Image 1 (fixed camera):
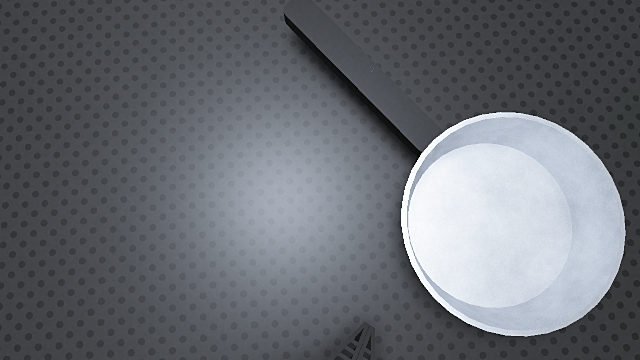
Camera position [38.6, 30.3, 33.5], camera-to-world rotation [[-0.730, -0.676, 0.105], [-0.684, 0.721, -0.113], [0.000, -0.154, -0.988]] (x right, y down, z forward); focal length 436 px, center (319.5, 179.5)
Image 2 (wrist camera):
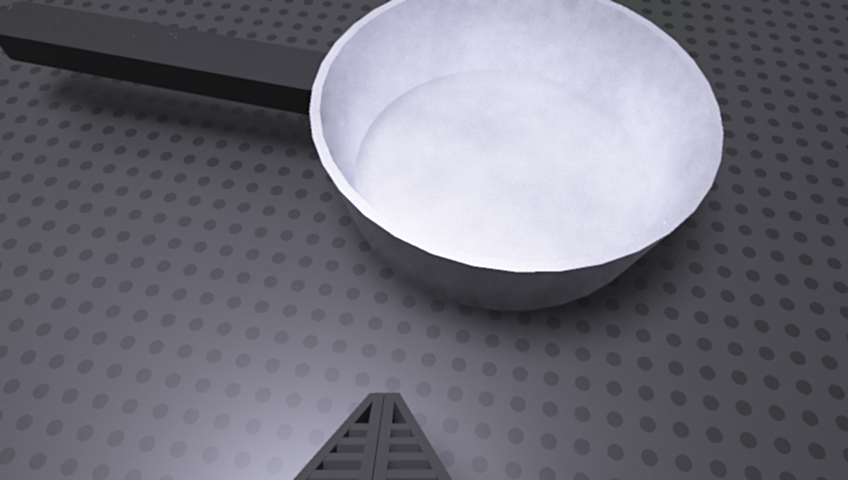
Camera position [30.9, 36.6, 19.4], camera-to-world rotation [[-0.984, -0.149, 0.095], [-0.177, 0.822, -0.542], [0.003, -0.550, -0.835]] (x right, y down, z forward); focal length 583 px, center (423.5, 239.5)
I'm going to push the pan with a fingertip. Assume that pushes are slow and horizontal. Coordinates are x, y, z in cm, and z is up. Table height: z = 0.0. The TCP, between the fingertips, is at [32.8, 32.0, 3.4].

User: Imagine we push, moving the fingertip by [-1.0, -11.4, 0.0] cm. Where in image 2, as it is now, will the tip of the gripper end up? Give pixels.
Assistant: [474, 121]

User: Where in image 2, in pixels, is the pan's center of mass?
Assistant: [476, 144]

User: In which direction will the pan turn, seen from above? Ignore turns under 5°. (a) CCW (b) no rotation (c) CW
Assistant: b

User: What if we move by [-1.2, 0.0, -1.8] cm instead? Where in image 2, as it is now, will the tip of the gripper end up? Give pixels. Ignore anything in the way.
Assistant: [427, 437]

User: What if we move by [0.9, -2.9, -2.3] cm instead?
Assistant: [381, 342]
